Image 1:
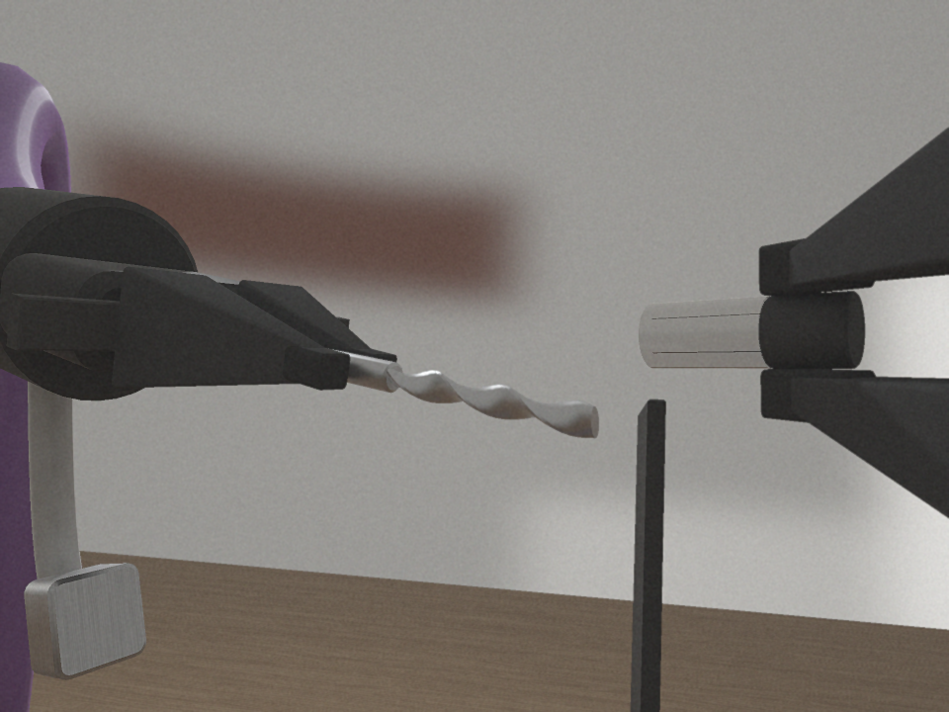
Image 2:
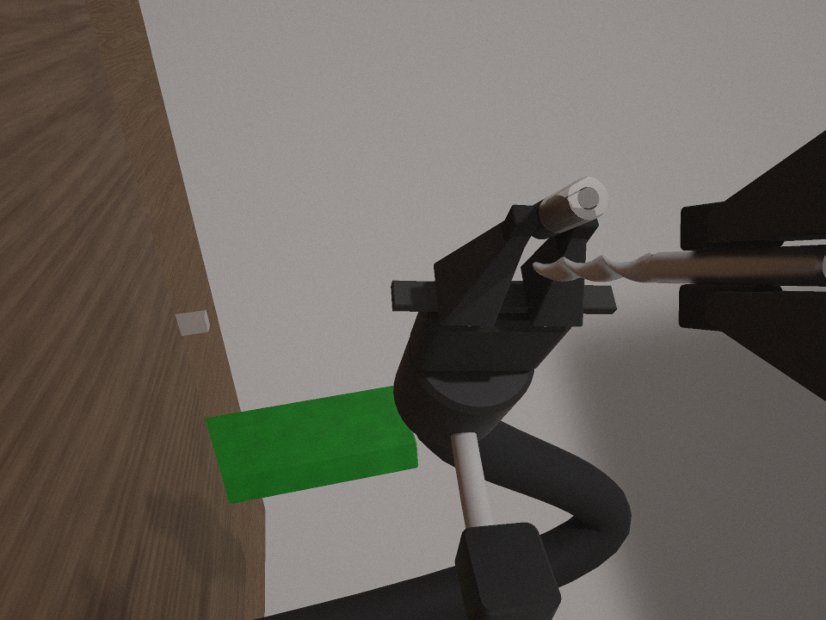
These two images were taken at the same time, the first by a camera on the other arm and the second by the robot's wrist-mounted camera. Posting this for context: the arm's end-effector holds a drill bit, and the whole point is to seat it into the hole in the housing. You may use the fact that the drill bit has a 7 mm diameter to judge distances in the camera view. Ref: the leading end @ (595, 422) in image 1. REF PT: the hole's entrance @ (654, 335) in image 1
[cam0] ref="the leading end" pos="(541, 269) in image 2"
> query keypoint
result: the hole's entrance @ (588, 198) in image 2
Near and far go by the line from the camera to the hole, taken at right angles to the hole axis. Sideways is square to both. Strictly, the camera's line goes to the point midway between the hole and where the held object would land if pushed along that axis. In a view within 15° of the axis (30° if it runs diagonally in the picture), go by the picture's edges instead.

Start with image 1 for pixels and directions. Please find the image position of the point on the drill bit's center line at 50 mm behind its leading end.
(394, 377)
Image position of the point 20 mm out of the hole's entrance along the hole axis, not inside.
(573, 338)
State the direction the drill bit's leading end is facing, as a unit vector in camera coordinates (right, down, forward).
[0.81, 0.15, -0.56]
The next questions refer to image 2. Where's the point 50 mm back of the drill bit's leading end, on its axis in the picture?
(658, 267)
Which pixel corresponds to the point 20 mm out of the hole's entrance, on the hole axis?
(621, 181)
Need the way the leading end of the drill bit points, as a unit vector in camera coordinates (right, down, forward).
[-0.34, -0.07, 0.94]
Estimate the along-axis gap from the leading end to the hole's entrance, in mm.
0.8 mm
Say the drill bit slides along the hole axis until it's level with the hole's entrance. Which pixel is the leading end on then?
(540, 269)
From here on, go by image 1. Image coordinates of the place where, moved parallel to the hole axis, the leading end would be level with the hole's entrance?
(598, 422)
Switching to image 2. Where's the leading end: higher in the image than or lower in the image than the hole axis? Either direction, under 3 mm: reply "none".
Lower
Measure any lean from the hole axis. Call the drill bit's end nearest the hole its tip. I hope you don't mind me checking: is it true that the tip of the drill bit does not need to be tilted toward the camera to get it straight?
Yes
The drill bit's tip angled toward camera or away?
toward
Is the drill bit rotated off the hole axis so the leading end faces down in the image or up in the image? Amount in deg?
Up, 9 deg
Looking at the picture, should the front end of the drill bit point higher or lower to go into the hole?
lower
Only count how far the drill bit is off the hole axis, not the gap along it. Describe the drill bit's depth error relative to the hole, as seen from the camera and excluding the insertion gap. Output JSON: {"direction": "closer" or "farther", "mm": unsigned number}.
{"direction": "closer", "mm": 23.4}
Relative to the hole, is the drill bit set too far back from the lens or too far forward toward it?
Too far forward toward the lens, 23.4 mm.
